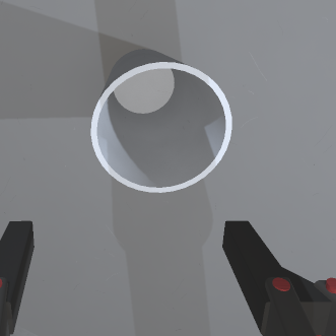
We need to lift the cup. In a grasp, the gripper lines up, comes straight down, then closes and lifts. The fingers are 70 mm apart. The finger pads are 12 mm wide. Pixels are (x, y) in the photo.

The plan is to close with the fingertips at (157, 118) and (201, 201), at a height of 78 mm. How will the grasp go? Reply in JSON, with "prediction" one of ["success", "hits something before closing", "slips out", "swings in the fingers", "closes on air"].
{"prediction": "success"}
